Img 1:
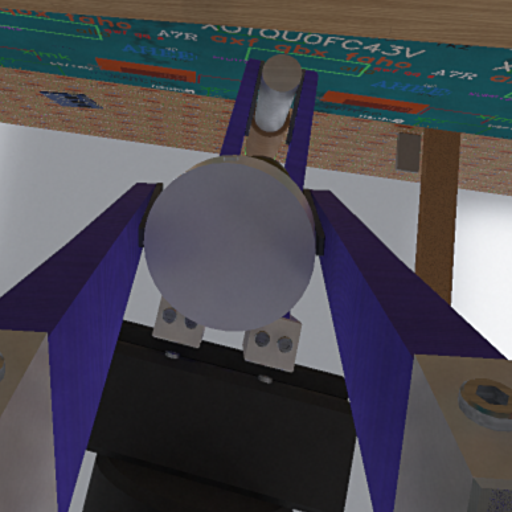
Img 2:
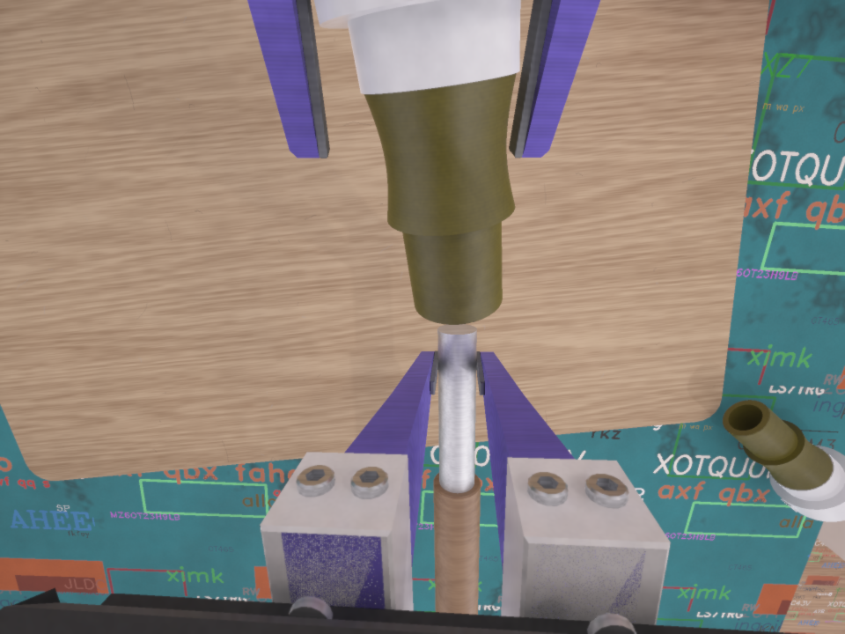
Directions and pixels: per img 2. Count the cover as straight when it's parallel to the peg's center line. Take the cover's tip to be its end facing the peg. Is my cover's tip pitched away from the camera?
Yes.

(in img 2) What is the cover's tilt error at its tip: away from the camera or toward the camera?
The tip is off by 19.9° away from the camera.

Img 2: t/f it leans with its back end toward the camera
true

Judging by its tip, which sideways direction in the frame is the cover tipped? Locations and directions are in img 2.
Right

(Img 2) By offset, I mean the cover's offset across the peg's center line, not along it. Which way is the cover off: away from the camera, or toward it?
toward
